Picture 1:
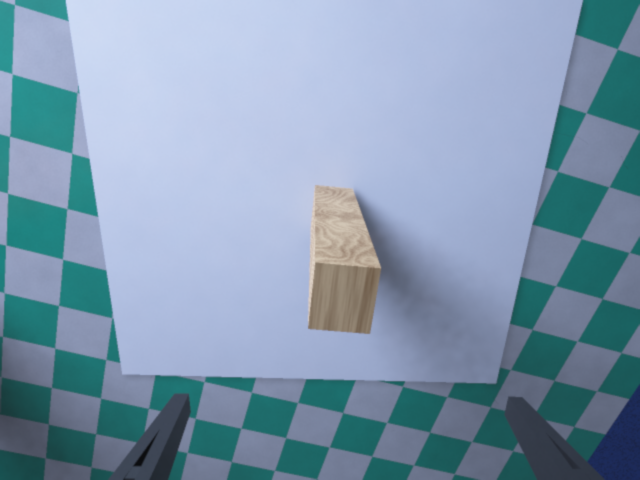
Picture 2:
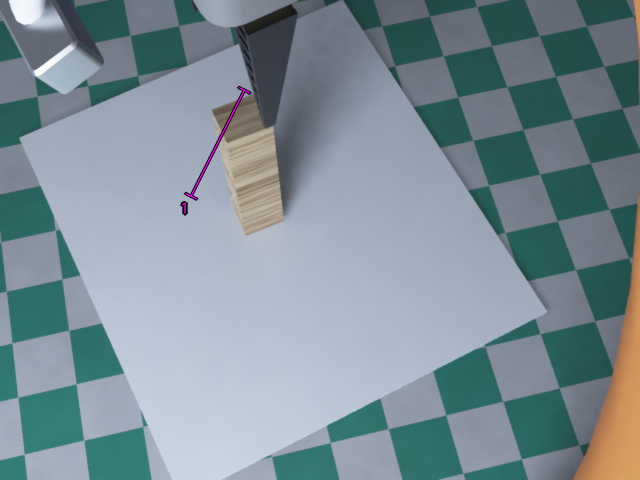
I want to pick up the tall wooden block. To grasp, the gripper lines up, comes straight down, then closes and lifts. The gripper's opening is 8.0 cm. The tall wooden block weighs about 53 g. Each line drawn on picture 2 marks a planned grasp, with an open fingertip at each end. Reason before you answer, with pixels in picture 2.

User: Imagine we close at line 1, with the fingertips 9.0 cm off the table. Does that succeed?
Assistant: Open fingertips: (191, 196) and (244, 90)
Way in: clear.
The fingers overlap it by 3.6 cm from their tips.
They meet a corner or a slope.
That's too steep for friction to hold.
Answer: No
